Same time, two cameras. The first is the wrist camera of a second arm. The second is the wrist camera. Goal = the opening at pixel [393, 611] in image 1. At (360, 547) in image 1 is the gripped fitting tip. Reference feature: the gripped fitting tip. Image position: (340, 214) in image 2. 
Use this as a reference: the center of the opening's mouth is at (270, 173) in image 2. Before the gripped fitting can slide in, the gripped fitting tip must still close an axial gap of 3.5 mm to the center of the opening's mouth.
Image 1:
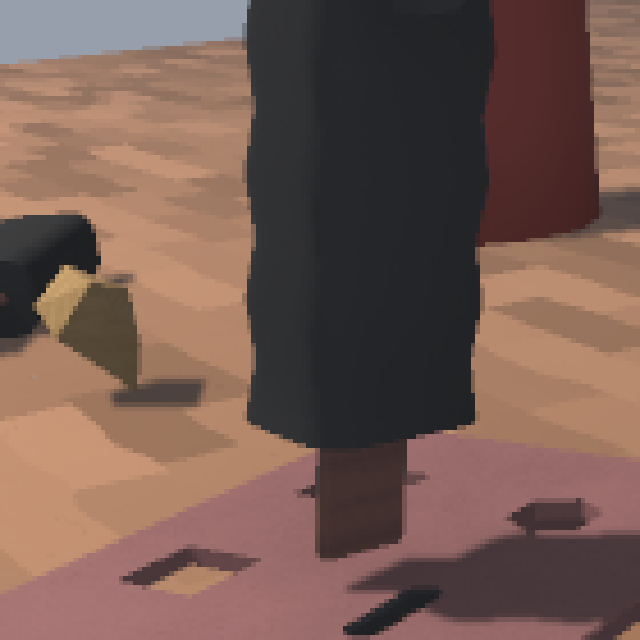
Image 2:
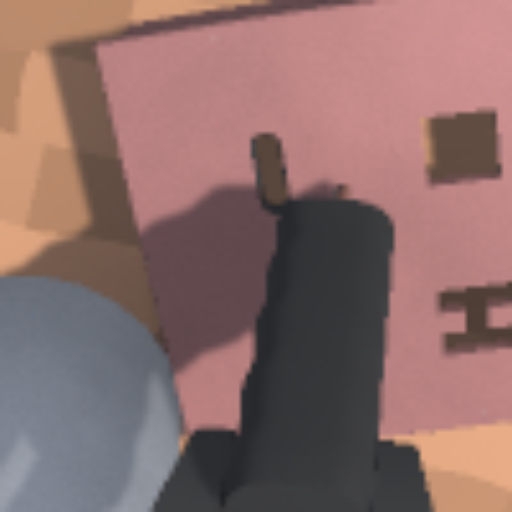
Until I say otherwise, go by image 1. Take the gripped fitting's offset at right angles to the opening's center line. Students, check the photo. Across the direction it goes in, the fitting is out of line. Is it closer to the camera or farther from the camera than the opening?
Farther

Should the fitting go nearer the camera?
Yes

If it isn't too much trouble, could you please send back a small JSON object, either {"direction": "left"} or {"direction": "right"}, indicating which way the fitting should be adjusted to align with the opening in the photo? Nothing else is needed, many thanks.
{"direction": "right"}

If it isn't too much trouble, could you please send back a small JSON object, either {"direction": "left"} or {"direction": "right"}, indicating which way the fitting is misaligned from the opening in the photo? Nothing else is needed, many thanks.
{"direction": "left"}

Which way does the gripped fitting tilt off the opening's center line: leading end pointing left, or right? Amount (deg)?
left, 9°

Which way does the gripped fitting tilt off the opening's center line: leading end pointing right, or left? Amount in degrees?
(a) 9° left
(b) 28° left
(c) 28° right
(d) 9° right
a

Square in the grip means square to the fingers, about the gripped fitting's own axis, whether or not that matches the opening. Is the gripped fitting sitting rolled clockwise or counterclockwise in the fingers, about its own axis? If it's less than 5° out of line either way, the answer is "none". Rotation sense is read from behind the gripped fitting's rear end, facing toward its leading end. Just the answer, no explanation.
none
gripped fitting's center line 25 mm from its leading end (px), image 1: (365, 349)
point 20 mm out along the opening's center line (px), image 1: (372, 449)
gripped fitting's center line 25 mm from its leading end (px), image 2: (329, 297)
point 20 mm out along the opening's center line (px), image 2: (269, 224)
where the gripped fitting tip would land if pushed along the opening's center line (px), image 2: (340, 205)
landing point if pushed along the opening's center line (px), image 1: (363, 573)
